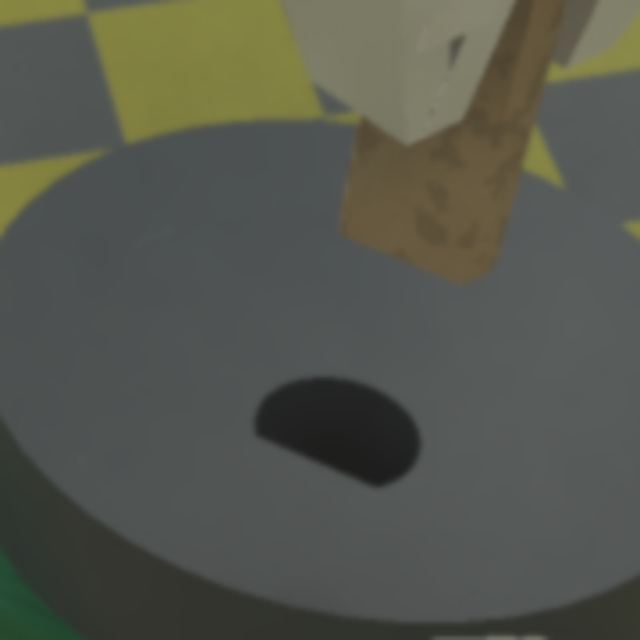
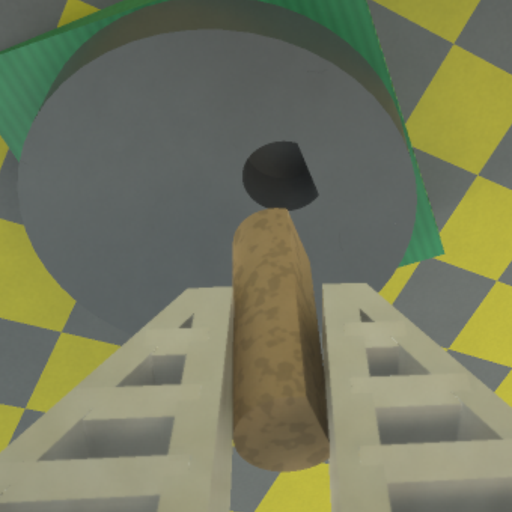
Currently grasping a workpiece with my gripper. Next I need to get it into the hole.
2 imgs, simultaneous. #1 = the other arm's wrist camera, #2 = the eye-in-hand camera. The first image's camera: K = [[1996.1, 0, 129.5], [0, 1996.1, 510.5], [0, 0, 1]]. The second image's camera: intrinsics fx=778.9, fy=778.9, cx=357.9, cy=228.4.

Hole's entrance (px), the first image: (337, 432)
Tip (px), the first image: (419, 234)
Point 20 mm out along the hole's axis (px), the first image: (391, 193)
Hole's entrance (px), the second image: (284, 177)
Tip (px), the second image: (275, 243)
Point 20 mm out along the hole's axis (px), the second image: (285, 268)
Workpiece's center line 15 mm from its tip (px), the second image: (282, 329)
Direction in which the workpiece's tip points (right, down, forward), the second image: [-0.13, -0.58, 0.80]
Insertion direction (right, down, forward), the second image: [-0.09, -0.59, 0.80]
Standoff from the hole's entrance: 18 mm
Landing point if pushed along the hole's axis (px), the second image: (275, 165)
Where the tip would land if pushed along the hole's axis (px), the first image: (369, 441)
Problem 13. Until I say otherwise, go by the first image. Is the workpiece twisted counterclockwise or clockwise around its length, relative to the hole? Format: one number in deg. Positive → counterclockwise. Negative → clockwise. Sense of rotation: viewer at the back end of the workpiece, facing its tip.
-1
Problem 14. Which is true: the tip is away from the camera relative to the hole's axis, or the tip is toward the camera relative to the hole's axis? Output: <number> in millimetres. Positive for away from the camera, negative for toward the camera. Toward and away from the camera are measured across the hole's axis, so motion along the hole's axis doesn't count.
0
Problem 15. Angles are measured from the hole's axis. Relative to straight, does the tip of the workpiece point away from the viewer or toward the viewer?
away
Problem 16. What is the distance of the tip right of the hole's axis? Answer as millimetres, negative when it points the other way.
2
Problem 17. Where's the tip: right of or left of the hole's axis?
Right
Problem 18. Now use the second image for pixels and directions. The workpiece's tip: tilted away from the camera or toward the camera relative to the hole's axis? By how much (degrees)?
1 degree away
